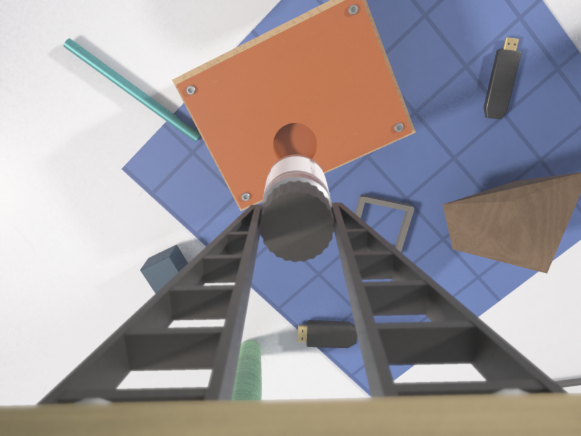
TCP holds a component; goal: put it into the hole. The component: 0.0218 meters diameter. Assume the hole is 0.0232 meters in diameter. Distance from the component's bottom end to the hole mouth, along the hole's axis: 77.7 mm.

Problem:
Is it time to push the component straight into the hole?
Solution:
Yes. It's lined up and straight, so guide it straight in.
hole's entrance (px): (295, 145)
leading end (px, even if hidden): (296, 182)
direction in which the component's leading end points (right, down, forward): [0.00, -0.33, 0.94]
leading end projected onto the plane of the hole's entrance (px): (295, 145)
